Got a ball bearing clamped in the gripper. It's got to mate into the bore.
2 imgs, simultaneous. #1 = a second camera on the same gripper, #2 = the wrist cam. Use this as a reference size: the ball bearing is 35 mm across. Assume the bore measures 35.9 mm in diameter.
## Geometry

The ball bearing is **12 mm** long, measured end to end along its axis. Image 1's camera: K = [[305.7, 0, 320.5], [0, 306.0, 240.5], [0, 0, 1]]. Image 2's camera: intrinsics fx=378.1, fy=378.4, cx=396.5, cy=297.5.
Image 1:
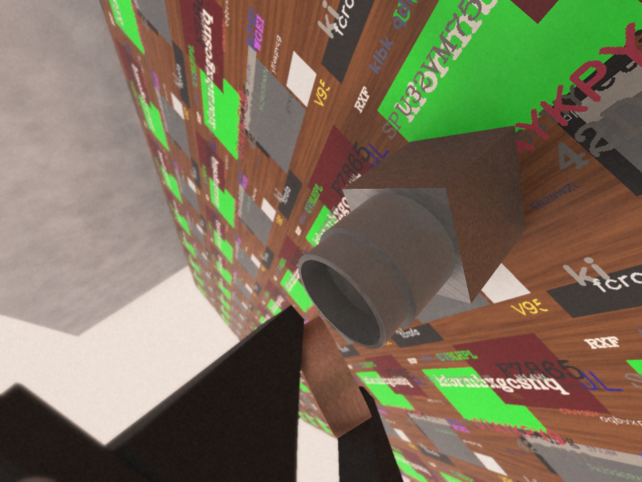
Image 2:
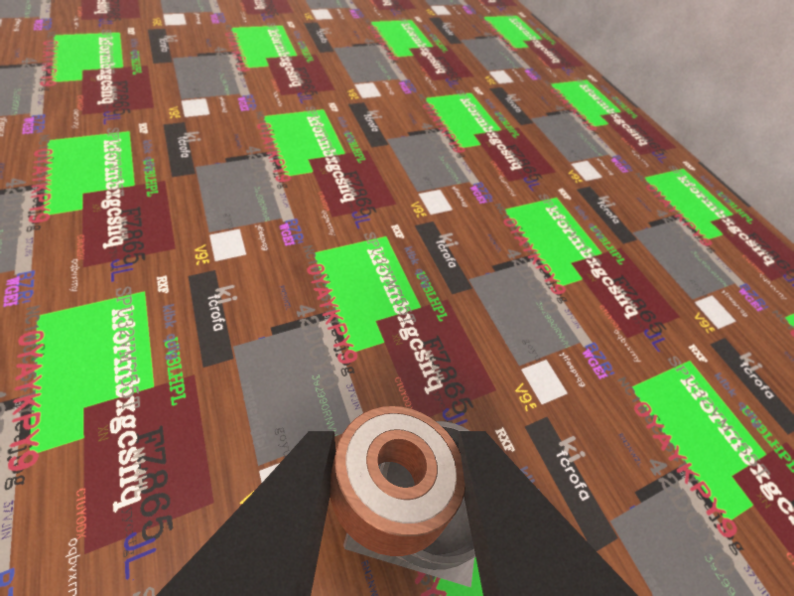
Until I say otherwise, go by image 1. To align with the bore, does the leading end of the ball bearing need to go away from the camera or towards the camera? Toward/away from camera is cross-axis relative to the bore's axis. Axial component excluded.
towards
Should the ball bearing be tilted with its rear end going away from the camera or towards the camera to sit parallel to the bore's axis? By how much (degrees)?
15° towards
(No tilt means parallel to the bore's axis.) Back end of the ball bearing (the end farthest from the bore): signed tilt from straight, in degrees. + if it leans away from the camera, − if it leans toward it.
15°
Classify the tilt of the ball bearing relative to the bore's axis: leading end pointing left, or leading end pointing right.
right
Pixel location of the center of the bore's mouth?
(337, 303)
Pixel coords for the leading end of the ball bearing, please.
(343, 363)
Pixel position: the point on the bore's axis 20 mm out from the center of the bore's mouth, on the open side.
(293, 344)
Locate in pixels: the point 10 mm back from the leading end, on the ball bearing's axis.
(317, 378)
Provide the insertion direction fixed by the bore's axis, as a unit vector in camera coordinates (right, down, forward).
[0.70, -0.54, 0.46]
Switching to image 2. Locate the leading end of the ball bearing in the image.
(392, 484)
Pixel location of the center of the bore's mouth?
(443, 486)
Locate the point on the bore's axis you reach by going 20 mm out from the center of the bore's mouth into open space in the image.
(461, 478)
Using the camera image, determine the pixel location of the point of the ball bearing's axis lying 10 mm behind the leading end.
(400, 466)
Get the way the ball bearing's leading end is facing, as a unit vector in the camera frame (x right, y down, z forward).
[-0.23, 0.77, 0.59]
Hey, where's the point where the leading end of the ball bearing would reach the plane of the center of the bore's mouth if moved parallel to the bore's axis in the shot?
(388, 488)
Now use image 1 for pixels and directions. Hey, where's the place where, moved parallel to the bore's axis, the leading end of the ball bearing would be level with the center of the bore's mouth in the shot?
(362, 342)
